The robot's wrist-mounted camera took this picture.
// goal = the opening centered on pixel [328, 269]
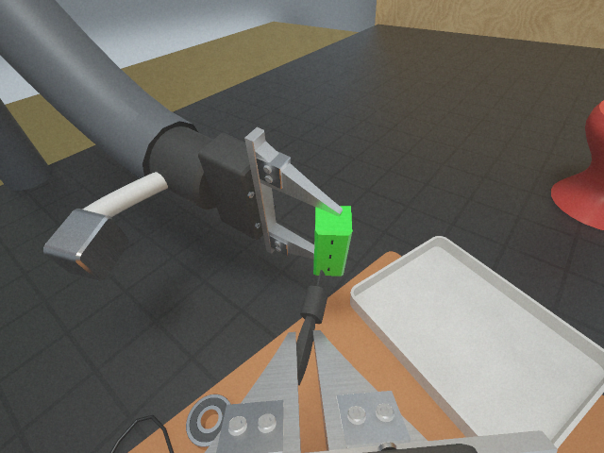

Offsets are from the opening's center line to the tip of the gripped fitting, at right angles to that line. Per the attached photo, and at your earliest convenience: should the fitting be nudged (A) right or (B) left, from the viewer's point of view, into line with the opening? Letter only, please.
A

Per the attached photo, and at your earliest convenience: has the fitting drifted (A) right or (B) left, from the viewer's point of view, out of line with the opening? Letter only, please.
B

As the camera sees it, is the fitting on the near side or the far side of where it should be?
the near side

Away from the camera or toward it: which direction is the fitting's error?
Toward the camera.

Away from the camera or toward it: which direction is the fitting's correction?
Away from the camera.

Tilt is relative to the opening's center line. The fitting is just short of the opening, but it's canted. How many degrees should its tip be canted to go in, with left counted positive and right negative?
+12°

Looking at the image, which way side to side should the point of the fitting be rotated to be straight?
Left
